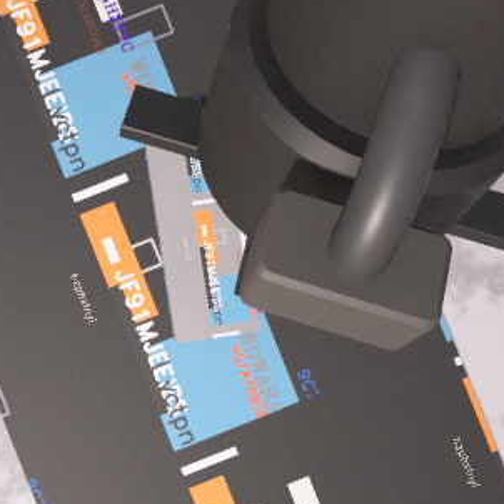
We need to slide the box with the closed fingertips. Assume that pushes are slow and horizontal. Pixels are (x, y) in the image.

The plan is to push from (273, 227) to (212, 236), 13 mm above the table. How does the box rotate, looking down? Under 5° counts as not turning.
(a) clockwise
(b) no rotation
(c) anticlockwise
b
